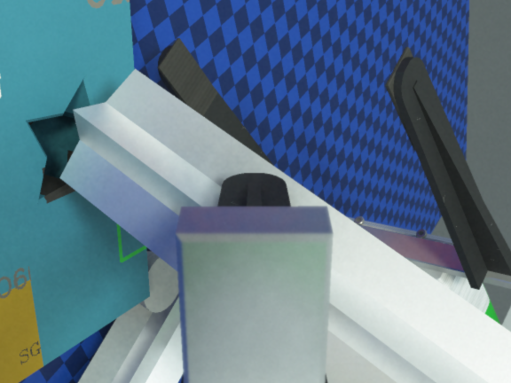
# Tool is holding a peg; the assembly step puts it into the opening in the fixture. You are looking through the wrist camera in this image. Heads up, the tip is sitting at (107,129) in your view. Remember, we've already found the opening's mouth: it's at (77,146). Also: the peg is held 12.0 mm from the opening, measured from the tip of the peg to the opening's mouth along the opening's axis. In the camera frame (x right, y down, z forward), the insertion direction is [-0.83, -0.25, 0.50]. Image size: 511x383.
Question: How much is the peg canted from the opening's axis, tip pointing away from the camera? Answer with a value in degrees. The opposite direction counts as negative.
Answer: -10
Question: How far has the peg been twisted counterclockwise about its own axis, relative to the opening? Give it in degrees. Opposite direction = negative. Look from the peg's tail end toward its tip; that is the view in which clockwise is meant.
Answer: 1
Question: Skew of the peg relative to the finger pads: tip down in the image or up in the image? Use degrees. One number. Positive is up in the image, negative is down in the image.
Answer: 22
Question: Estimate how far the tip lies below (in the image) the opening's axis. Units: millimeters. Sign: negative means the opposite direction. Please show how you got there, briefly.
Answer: Tip at (107,129), opening at (77,146)
Gap along the axis ≈ 12.0 mm
Pushed straight in, it lands at (77,122)
Its miss has a component of 23.9 px up in the image
Scale that way ≈ 3.31 px/mm
Offset = 23.9 / 3.31 = 7.2 mm
=> -7.2
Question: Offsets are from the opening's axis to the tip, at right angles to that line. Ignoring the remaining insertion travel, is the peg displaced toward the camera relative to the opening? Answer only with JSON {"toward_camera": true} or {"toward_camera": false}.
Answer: {"toward_camera": true}
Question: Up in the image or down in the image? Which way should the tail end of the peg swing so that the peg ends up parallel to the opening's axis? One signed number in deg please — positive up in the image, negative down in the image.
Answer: 20
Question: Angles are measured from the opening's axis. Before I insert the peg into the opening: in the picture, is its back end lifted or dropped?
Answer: Dropped
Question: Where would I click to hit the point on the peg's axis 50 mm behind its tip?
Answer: (236,226)
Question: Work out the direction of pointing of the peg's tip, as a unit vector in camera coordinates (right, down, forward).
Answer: [-0.76, -0.57, 0.30]
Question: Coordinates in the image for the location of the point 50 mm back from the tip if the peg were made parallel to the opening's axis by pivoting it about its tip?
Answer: (249,163)
